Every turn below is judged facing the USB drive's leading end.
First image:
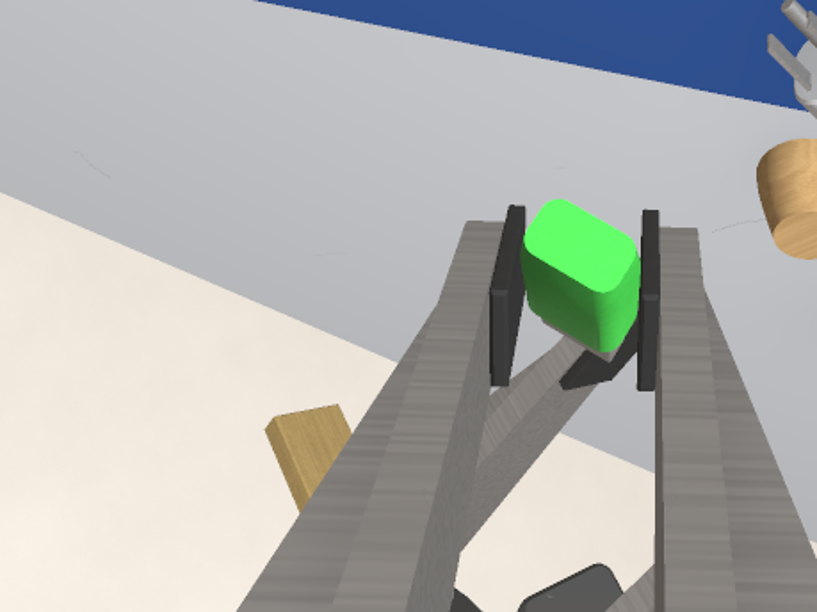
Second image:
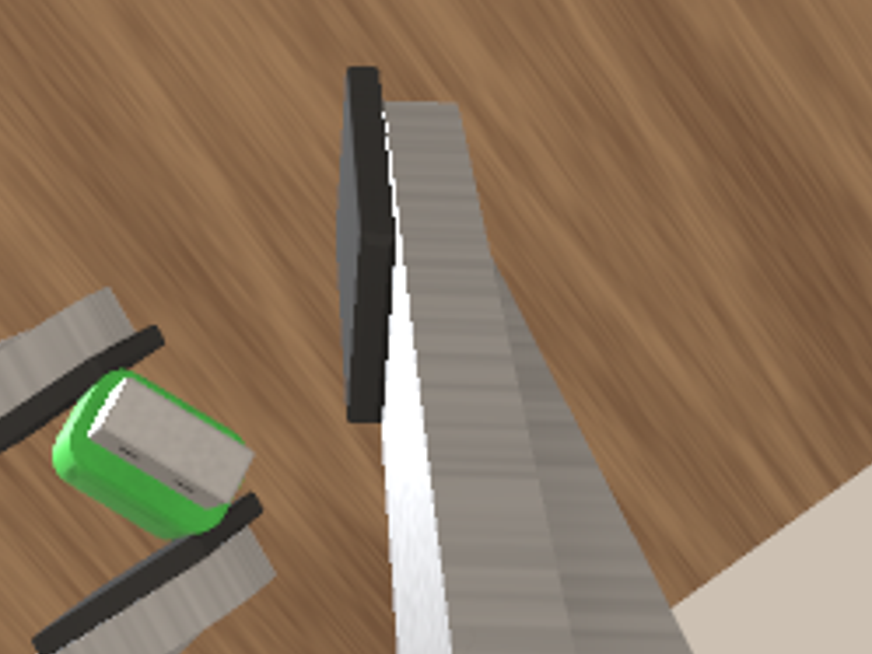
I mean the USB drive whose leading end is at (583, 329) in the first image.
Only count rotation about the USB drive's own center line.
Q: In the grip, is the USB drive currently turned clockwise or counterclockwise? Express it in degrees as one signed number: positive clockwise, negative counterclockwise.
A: -29
